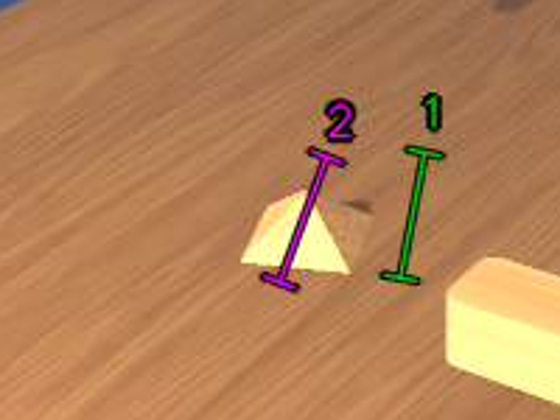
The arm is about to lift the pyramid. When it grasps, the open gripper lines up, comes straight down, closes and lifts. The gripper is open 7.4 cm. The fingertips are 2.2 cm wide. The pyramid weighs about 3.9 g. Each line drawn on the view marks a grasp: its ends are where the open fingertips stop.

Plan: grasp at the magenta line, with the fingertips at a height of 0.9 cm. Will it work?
No.
